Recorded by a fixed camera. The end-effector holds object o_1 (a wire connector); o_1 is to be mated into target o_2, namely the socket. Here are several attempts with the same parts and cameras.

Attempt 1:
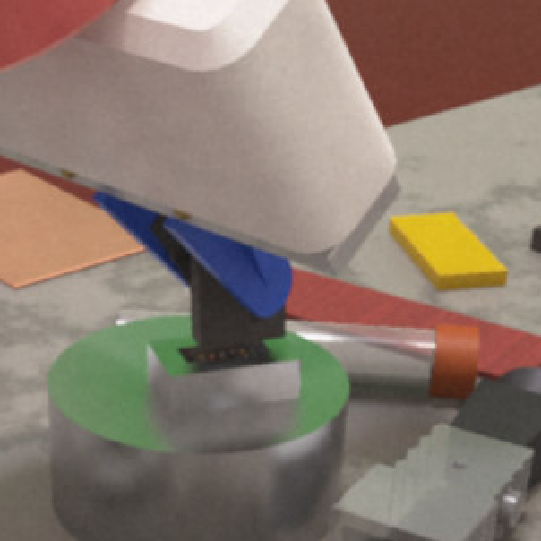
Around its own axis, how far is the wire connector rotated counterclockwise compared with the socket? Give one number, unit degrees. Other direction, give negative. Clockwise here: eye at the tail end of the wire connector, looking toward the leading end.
-2
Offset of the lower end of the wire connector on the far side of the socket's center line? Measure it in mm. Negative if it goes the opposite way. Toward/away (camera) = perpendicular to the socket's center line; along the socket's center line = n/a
1
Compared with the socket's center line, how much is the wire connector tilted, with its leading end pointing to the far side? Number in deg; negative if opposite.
1
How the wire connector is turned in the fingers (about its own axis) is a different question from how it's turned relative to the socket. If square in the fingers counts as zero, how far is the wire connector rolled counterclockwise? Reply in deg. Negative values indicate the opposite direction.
-29

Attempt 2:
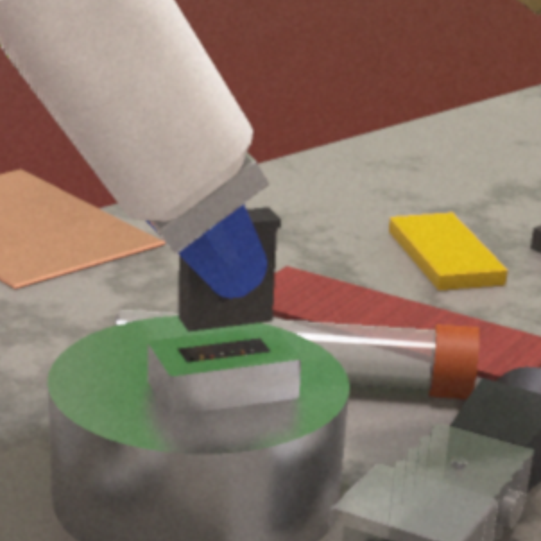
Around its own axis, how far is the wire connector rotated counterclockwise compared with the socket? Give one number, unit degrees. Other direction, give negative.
0
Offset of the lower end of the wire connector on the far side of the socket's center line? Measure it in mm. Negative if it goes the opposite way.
0
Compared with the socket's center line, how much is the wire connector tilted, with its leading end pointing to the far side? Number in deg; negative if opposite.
0
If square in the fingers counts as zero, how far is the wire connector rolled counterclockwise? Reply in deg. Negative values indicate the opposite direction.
0

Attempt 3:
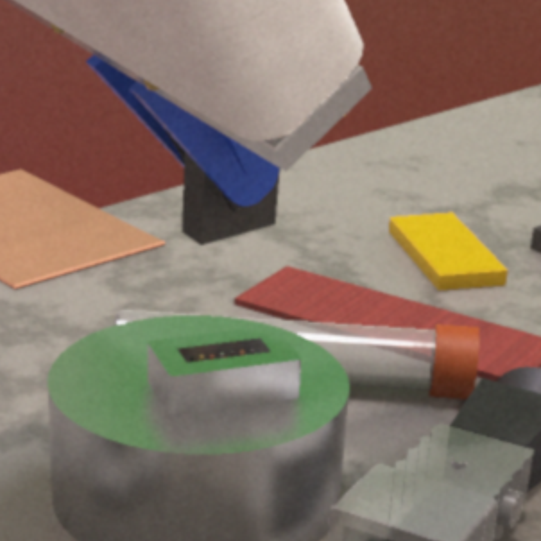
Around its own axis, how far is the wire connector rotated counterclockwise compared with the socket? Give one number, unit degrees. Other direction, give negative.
17
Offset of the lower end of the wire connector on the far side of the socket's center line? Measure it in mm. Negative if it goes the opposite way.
0
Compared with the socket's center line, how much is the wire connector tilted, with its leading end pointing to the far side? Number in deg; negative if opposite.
4
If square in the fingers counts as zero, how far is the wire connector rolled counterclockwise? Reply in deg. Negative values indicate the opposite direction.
0

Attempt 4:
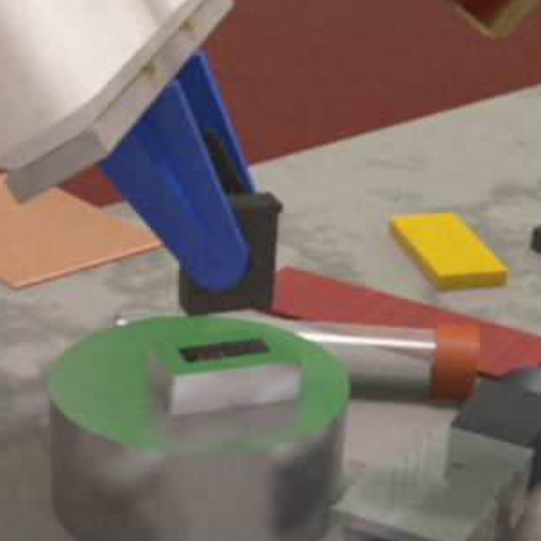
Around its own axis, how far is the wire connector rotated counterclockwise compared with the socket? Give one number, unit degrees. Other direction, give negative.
0
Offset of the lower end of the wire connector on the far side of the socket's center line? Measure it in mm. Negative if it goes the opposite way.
0
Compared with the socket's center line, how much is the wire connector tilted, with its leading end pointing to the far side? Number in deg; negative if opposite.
0
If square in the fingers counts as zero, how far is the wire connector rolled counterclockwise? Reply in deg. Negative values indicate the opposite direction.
31

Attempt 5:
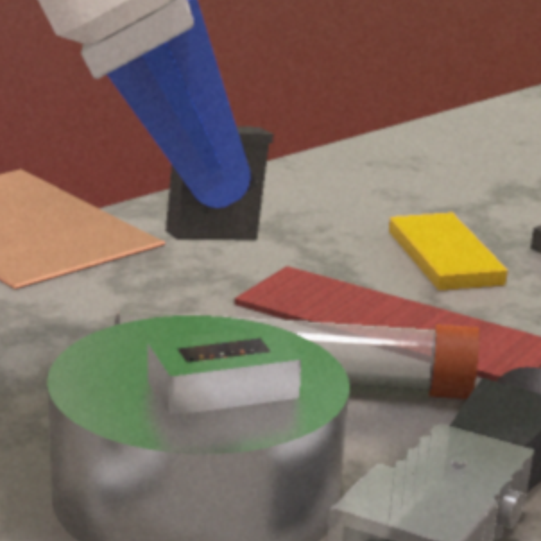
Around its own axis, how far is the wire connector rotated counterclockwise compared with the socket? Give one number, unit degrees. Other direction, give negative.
3
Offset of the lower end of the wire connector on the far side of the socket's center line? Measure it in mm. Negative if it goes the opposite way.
18
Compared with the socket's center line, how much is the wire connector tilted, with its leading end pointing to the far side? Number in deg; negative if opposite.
-8
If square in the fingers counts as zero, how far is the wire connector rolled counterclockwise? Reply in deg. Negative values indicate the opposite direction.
20

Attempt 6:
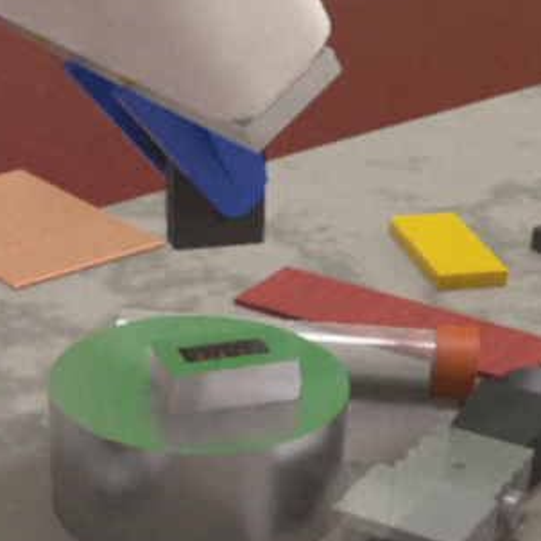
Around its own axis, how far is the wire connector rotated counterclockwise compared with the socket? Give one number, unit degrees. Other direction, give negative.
-4
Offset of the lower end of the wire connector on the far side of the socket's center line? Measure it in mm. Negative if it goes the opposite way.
-3
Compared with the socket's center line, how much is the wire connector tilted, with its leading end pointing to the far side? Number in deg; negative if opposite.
-4
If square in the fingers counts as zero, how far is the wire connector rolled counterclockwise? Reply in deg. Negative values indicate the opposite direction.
-20

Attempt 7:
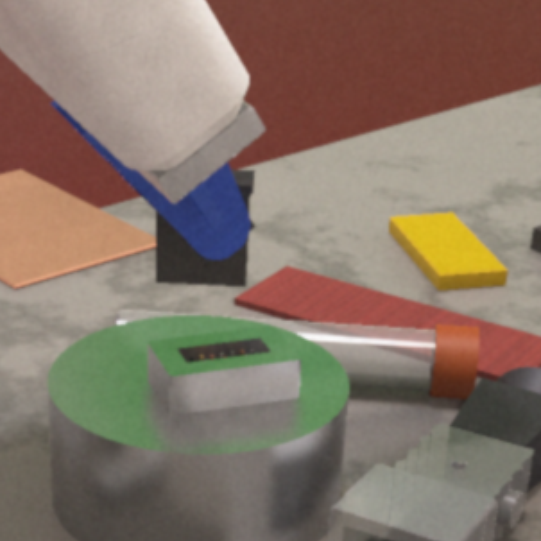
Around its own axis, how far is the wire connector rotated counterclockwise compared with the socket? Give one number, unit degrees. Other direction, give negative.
-22
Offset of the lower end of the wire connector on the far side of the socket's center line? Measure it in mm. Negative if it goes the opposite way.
4
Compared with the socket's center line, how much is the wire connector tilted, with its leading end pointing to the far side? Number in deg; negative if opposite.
4
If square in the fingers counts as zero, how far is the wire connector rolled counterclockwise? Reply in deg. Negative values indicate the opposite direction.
-27

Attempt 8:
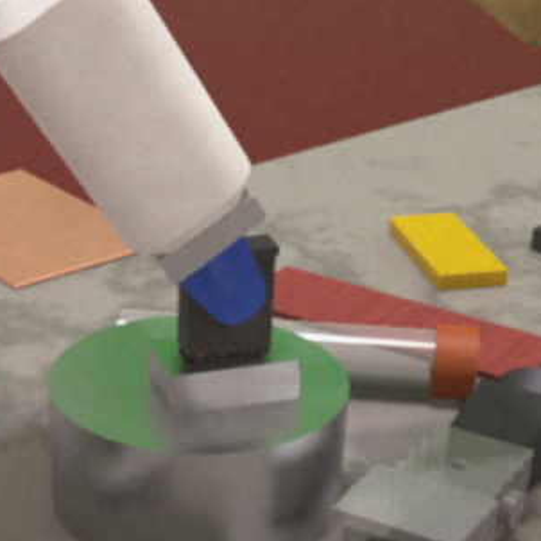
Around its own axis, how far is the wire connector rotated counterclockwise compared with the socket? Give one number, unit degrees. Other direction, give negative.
0
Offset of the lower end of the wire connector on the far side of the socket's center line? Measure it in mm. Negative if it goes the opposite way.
0
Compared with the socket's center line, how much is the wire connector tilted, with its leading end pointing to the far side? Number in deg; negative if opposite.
0
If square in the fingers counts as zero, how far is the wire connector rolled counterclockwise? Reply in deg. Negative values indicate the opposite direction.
0
